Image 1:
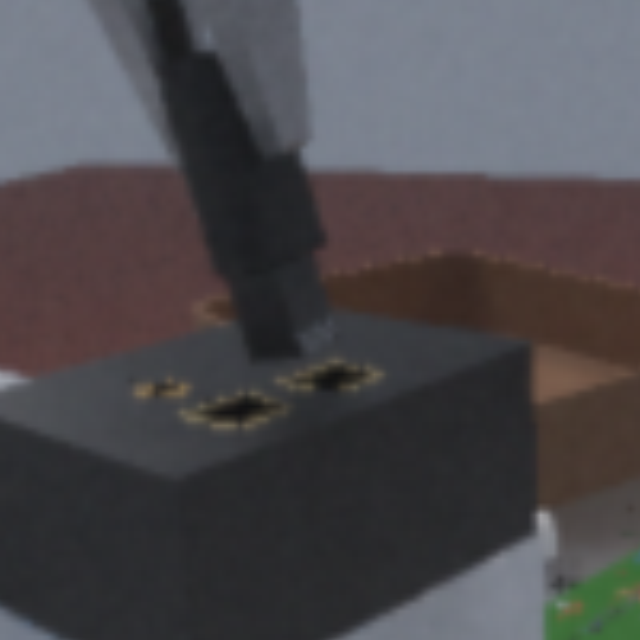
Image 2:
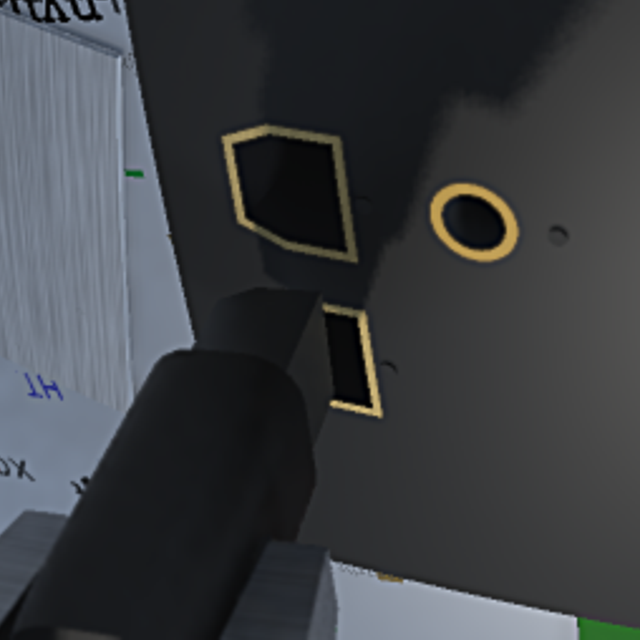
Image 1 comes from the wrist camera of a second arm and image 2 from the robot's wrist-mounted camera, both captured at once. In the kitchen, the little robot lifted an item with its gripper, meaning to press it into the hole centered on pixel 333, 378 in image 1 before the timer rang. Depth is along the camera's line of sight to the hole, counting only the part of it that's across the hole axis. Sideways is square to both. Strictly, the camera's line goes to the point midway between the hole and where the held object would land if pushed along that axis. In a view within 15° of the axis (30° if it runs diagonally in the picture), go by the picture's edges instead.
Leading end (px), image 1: (299, 349)
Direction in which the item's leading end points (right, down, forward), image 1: [0.29, 0.96, 0.02]
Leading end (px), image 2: (275, 338)
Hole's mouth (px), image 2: (317, 353)
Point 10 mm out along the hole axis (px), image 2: (279, 409)
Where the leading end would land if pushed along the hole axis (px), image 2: (305, 298)
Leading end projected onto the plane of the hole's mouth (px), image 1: (302, 389)
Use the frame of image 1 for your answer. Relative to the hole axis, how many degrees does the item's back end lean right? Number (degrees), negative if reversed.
-13
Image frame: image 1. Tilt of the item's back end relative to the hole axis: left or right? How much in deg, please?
Left, 13°
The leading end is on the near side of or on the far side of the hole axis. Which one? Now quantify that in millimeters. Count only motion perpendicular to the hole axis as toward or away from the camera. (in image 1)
Near side, 6 mm
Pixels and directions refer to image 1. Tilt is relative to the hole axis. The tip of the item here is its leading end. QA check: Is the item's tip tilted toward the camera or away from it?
The tip is tilted 5° toward the camera.
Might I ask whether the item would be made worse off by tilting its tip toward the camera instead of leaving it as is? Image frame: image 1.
Yes
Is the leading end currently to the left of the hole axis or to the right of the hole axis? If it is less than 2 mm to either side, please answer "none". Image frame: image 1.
Left
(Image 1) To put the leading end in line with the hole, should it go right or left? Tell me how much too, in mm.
Right, 6 mm
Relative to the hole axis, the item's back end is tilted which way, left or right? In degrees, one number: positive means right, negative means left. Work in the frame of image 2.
7
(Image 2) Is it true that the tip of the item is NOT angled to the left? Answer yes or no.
no
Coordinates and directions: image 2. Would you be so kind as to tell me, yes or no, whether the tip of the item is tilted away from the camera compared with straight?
Yes
